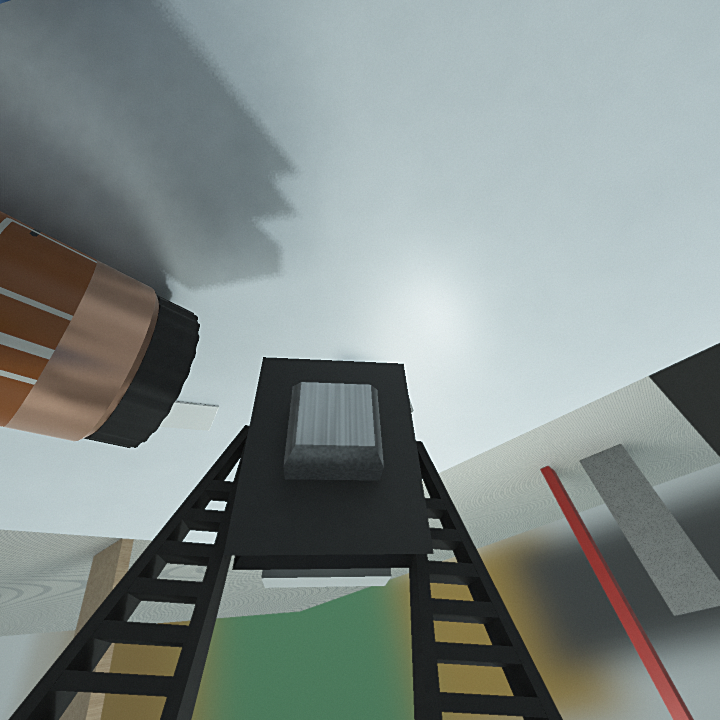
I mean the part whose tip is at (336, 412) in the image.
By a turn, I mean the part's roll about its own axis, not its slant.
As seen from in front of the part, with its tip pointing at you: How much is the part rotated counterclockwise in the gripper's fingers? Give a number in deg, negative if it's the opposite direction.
4
